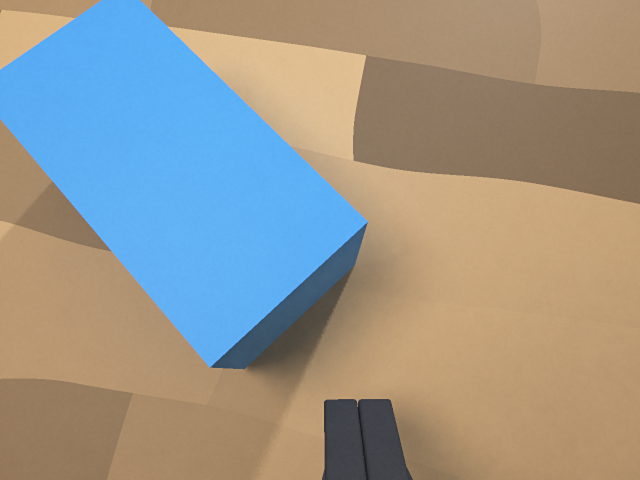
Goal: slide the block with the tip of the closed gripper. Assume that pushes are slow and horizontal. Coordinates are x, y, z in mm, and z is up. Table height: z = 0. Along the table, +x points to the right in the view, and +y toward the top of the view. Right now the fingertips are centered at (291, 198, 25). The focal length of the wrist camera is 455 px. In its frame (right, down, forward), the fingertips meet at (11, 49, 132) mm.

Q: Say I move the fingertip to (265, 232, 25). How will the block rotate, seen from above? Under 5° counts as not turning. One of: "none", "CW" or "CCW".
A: none

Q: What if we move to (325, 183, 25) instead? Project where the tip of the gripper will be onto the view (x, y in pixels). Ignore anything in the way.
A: (479, 464)
